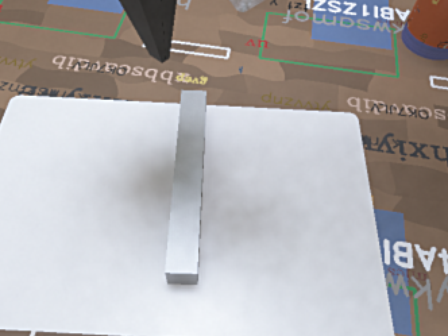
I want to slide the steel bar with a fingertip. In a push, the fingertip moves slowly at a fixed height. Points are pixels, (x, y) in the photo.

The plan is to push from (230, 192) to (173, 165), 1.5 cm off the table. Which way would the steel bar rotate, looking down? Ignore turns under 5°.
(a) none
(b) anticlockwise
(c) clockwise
a

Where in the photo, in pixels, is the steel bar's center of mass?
(188, 177)

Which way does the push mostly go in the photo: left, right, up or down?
left
